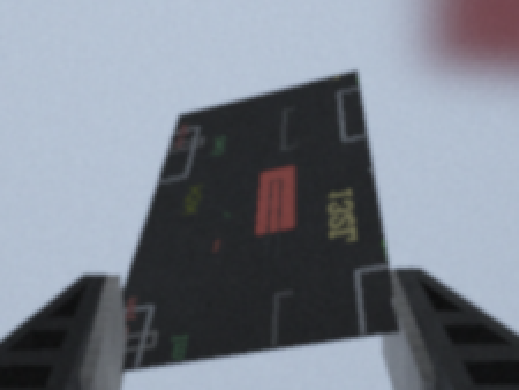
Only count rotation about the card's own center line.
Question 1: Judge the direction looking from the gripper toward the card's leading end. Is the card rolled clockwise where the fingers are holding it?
no
